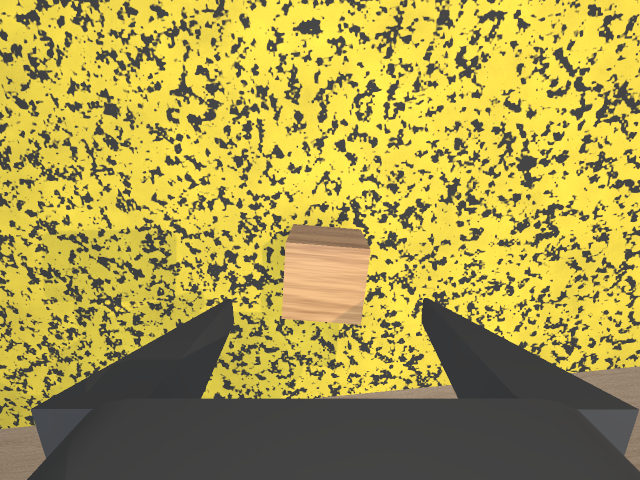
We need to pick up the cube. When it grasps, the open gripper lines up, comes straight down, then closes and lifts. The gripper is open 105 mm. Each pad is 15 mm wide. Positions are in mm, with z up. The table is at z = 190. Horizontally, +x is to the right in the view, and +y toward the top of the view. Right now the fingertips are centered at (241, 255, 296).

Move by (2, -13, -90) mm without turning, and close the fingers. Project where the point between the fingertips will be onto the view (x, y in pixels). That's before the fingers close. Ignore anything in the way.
(328, 271)

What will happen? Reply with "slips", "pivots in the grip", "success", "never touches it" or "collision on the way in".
success

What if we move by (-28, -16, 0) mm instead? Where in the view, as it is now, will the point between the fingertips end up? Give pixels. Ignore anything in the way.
(277, 335)

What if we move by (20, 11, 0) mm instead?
(363, 291)
